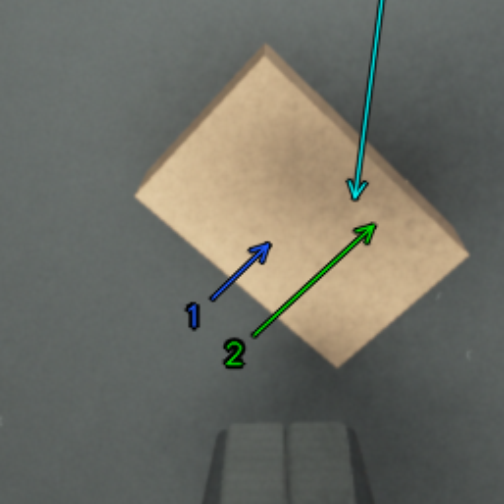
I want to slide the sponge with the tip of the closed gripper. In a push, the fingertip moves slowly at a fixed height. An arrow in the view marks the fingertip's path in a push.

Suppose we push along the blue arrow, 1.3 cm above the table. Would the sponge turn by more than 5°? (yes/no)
no
